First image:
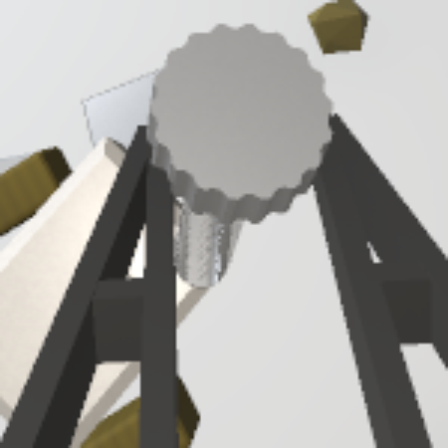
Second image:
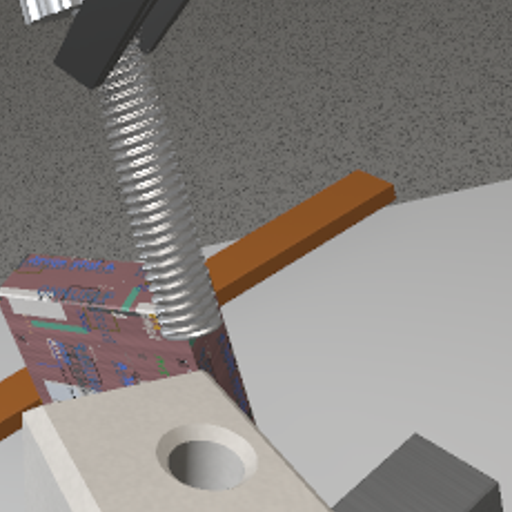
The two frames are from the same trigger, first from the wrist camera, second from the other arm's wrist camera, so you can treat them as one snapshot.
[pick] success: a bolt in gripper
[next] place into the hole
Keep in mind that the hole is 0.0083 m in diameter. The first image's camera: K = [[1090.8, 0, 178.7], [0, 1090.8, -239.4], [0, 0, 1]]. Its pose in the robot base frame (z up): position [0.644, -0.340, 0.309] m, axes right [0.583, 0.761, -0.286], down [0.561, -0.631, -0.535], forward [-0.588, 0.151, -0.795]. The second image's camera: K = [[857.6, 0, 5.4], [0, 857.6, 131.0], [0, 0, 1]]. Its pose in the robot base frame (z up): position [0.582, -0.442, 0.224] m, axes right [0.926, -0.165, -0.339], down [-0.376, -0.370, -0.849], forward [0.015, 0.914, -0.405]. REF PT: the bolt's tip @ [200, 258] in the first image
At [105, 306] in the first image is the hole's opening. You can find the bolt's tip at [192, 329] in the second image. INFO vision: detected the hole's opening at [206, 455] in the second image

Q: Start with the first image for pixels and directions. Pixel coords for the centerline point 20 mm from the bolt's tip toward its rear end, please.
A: [214, 206]
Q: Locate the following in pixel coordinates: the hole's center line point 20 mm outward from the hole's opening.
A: [89, 321]
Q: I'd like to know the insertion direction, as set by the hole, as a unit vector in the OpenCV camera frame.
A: [0.04, 0.37, 0.93]
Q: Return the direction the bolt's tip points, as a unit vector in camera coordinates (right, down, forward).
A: [-0.07, 0.66, 0.75]
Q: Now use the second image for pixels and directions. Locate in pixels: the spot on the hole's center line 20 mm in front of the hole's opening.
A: [213, 294]
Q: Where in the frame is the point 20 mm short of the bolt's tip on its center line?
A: [149, 175]
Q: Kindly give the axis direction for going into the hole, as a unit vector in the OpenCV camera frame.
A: [0.04, 0.95, 0.32]
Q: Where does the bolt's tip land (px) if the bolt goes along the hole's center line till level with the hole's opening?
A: [190, 374]
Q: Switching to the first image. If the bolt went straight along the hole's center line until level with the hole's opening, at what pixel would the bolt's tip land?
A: [201, 256]
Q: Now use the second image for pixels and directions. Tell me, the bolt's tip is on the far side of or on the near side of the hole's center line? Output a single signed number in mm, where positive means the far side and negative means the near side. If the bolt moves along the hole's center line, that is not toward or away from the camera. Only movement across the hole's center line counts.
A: 15.0
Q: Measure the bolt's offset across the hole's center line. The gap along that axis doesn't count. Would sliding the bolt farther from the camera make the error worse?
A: Yes
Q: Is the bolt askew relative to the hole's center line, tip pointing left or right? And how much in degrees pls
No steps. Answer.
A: 17 degrees right
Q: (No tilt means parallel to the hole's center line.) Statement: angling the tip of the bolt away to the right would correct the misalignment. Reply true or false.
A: false
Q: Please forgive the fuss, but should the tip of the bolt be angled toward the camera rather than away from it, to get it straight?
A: No
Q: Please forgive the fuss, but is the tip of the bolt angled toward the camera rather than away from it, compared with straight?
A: Yes
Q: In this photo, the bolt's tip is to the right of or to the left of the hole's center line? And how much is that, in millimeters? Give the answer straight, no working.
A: 2.1 mm left
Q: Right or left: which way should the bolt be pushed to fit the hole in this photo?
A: It should be pushed to the right.
